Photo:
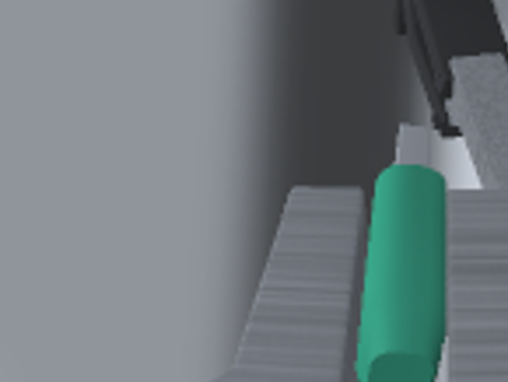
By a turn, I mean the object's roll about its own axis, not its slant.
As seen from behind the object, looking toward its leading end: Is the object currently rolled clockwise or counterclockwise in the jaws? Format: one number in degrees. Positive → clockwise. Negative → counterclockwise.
8
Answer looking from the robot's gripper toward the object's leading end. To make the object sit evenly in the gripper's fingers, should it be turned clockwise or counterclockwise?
counterclockwise
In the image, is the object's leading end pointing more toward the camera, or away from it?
away
